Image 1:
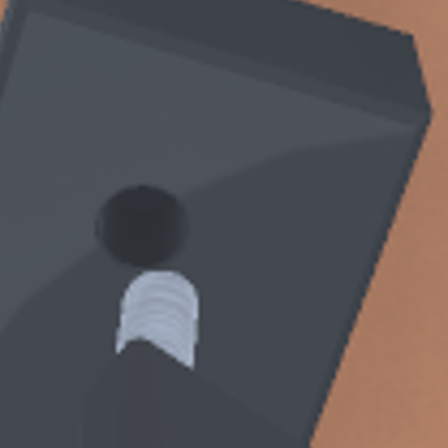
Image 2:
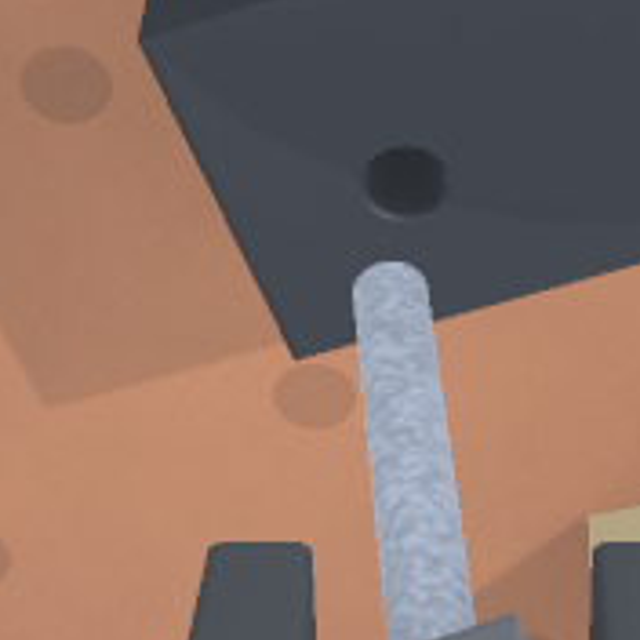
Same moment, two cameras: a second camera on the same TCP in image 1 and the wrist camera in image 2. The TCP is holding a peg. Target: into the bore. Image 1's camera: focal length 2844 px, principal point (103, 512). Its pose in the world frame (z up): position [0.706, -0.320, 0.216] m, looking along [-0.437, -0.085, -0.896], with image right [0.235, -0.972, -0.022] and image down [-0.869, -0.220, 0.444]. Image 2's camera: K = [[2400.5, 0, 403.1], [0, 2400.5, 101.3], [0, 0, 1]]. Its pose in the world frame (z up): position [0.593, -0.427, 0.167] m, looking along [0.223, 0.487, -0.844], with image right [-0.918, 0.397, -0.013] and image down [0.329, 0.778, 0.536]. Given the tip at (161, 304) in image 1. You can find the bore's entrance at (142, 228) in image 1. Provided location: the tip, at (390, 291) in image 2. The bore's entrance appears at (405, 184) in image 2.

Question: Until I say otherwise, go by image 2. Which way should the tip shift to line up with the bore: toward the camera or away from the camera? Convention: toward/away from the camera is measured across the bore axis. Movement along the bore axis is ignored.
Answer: Away
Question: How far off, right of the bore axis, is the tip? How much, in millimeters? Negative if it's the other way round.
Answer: -0.9
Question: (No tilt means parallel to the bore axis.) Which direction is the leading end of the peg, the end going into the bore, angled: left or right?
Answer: left
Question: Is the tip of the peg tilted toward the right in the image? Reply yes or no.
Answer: no
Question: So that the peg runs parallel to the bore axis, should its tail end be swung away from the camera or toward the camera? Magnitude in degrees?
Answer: Away, 0.3°
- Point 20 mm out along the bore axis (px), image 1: (139, 334)
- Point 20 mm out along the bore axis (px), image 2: (402, 353)
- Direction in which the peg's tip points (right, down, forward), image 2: [-0.08, -0.53, 0.84]
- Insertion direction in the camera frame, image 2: [0.01, -0.54, 0.84]
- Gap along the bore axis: 14.7 mm
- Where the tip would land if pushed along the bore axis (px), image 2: (393, 171)
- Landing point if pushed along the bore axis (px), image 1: (161, 228)
